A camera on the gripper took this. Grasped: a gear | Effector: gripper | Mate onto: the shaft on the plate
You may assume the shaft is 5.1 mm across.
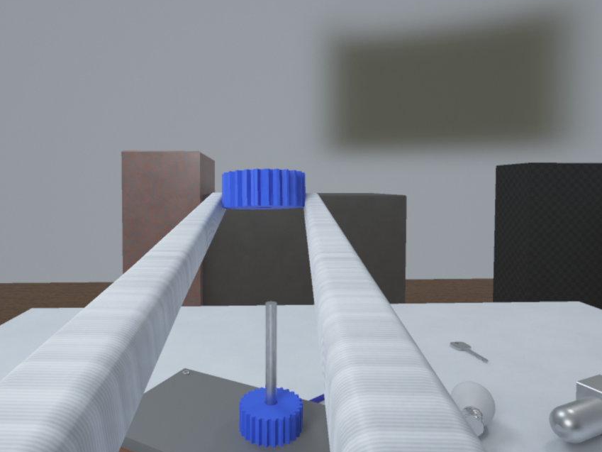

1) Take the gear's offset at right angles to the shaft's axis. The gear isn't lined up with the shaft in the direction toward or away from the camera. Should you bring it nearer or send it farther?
Farther
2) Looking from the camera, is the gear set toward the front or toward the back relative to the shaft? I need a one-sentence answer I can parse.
It is set toward the front.
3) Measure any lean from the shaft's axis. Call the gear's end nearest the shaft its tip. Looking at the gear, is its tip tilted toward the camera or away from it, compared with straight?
toward
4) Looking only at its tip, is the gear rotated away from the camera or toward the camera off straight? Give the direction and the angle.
Toward the camera, 6°
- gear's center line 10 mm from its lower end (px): (263, 178)
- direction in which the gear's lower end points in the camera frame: [0.02, 1.00, -0.07]
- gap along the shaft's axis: 44.5 mm
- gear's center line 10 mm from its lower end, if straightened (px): (264, 178)
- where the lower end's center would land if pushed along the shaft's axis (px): (263, 336)
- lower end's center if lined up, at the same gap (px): (271, 202)
